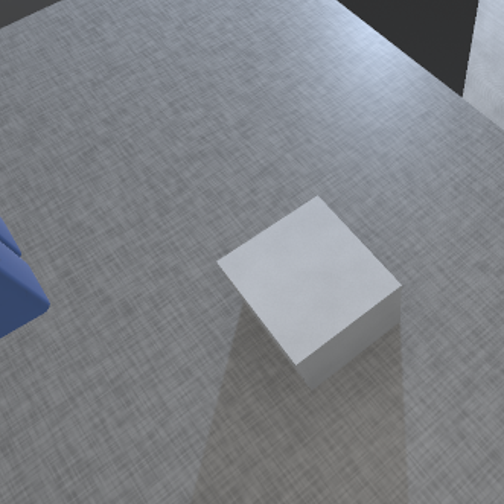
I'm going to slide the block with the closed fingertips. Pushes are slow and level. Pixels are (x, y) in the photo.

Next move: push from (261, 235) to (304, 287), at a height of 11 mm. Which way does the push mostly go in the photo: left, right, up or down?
down

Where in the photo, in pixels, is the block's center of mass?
(314, 293)

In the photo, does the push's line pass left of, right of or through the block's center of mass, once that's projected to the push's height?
Through it

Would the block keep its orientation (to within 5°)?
Yes.
